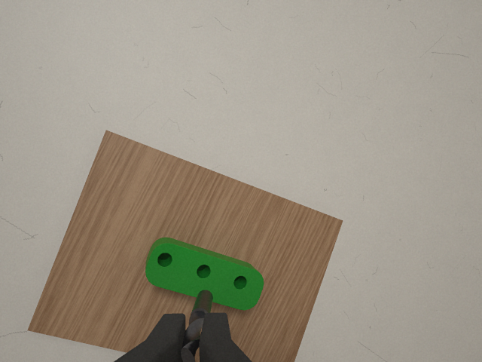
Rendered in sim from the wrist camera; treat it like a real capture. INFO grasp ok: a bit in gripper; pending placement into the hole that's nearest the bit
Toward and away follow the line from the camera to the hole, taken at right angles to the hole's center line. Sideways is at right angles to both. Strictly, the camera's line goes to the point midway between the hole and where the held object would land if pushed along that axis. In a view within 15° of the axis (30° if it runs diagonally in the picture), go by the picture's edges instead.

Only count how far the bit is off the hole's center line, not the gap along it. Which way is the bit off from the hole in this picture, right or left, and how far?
Left, 6.3 mm
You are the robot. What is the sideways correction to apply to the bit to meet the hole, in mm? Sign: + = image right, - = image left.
+6.3 mm
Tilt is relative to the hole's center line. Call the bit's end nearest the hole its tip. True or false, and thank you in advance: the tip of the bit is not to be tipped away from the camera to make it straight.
True
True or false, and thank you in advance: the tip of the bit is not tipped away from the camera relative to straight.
False
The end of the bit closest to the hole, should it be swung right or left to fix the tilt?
It should be swung left.
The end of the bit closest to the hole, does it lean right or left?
It leans right.
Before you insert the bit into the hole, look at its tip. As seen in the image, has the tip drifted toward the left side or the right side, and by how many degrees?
The right side, 10.4 degrees
